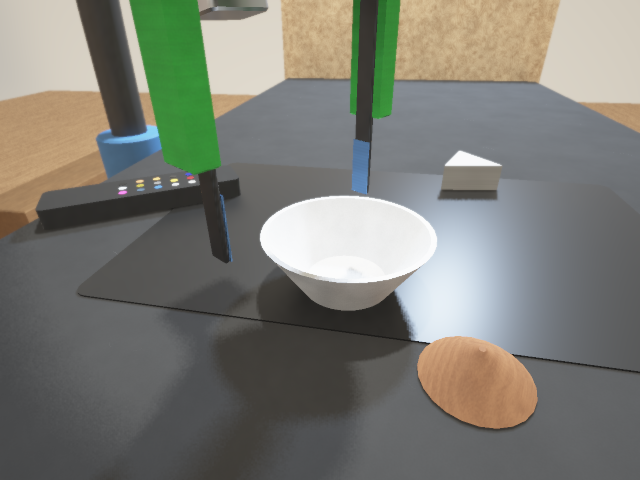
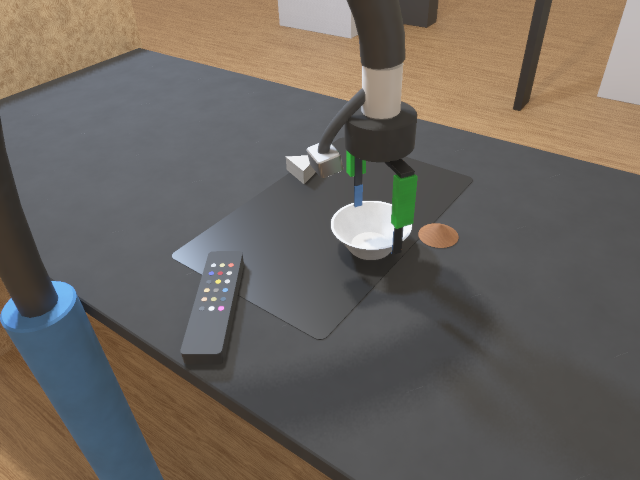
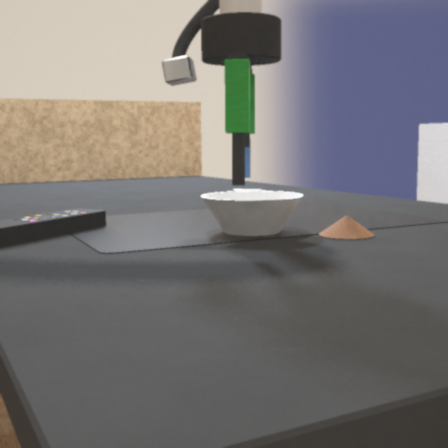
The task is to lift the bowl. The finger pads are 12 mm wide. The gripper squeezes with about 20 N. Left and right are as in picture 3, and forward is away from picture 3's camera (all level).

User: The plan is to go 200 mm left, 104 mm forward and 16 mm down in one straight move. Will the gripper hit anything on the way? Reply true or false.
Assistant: false
